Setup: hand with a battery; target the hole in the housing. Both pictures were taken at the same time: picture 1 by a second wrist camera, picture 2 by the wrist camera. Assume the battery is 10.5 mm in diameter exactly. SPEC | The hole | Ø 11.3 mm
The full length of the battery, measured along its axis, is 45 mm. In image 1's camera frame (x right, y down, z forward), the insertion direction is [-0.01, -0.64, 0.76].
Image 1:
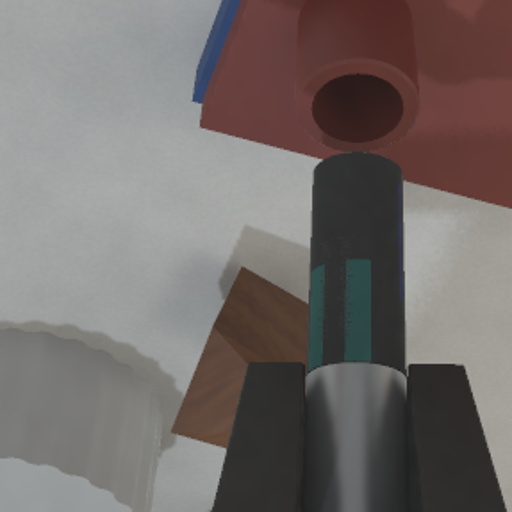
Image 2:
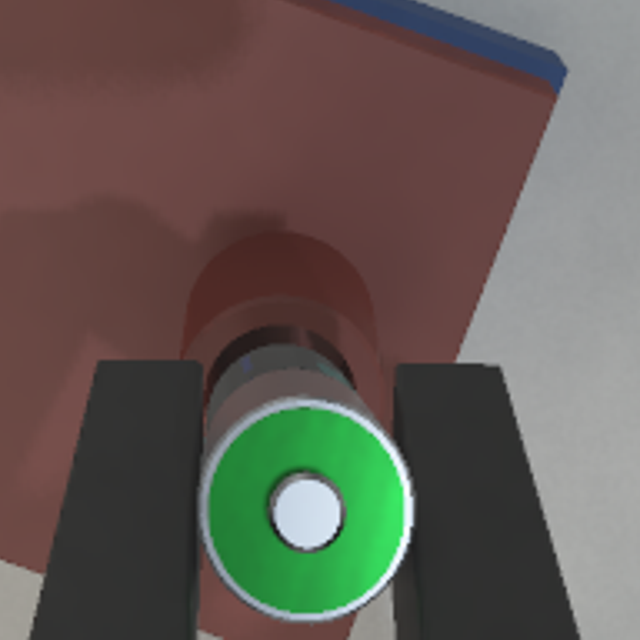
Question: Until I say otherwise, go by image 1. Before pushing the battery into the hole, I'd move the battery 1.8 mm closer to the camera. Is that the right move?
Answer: Not yet. Swing the battery's rear end 16° closer to the camera, pivoting on its leading end. Then make that move, and slide it straight in.
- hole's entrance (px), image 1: (357, 109)
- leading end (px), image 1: (357, 172)
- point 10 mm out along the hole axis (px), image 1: (359, 166)
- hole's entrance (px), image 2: (280, 399)
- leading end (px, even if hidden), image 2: (282, 422)
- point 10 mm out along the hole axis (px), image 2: (280, 452)
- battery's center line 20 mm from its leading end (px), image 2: (291, 454)
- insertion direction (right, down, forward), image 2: [0.00, -0.09, 1.00]
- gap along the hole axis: 9.1 mm
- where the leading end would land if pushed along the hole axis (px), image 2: (282, 375)
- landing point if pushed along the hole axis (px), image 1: (356, 119)
